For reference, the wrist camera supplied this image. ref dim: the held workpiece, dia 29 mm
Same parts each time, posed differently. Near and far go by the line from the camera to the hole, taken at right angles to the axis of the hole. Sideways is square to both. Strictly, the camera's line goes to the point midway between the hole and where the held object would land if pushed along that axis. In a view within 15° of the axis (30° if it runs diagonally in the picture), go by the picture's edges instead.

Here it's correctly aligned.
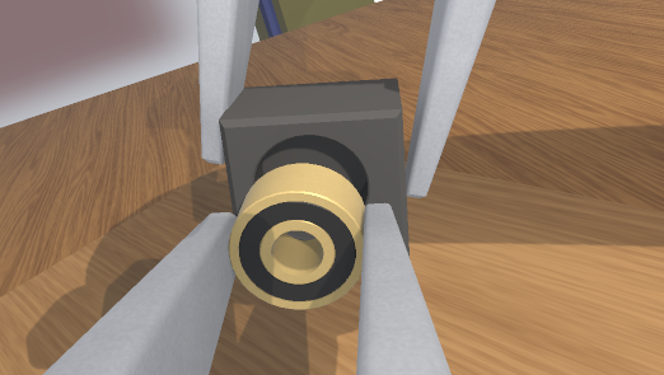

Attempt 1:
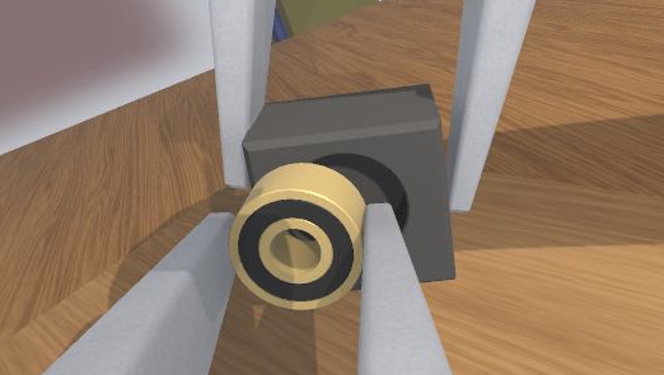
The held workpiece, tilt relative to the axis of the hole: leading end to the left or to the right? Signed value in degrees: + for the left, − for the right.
-5
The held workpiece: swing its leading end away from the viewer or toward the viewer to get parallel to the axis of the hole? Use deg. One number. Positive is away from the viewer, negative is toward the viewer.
-1
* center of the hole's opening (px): (345, 211)
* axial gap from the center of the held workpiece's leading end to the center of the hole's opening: 2.4 mm

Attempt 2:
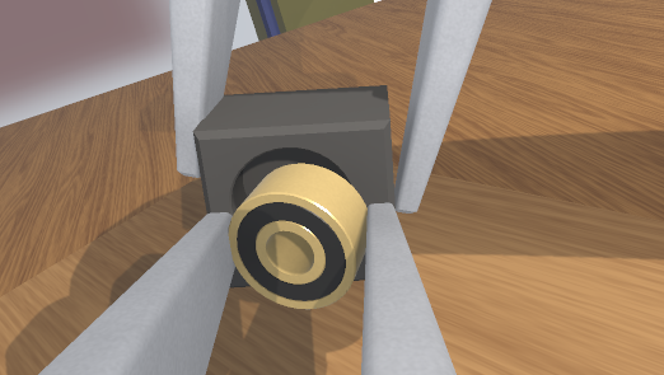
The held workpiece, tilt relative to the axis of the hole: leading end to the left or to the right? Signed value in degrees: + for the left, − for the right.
-14
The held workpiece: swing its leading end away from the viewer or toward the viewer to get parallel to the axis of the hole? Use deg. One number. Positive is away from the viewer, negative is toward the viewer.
5
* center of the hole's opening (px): (292, 205)
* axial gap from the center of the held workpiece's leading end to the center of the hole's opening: 4.9 mm

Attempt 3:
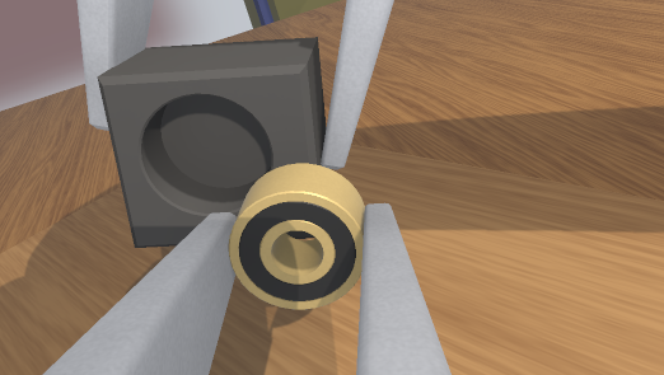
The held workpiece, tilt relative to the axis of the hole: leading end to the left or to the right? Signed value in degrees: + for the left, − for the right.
0
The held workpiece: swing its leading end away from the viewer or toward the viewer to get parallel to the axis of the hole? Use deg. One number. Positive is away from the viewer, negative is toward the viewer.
0
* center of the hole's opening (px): (206, 157)
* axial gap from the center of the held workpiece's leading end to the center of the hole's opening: 1.0 mm

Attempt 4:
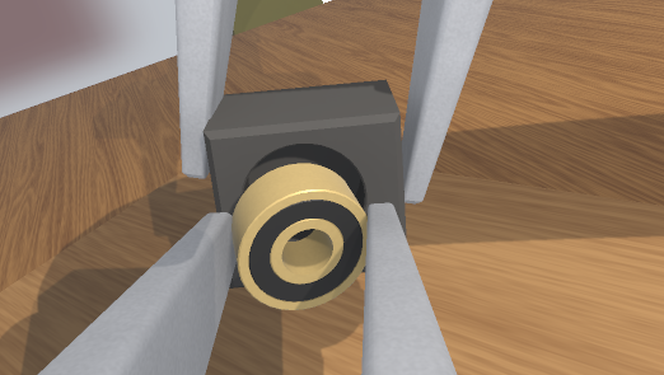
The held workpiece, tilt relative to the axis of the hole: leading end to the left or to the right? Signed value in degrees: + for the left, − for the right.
14
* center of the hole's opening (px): (304, 201)
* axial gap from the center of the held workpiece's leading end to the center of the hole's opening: 6.1 mm

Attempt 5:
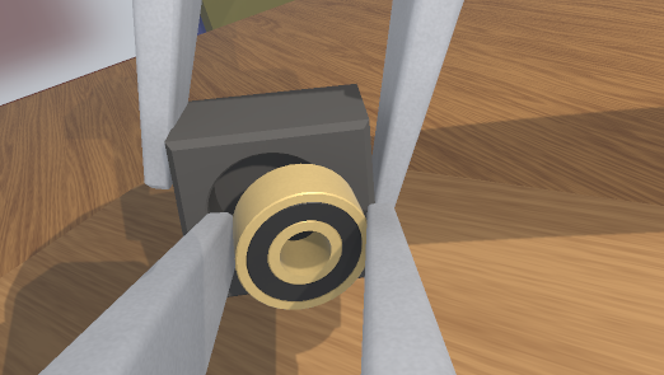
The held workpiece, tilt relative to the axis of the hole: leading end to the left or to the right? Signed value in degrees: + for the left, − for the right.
8
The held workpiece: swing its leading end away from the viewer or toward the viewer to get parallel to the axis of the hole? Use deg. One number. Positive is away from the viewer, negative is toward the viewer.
0
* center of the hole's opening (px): (271, 211)
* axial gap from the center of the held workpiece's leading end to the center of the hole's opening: 3.0 mm

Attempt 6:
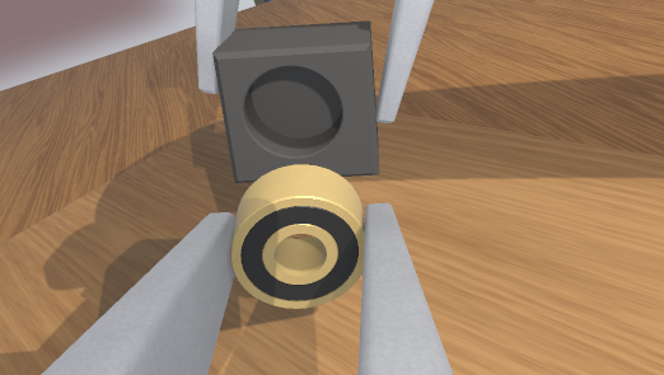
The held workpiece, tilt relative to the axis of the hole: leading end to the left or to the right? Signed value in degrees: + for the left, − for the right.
6
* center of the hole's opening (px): (292, 113)
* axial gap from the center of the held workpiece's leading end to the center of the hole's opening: 42.2 mm
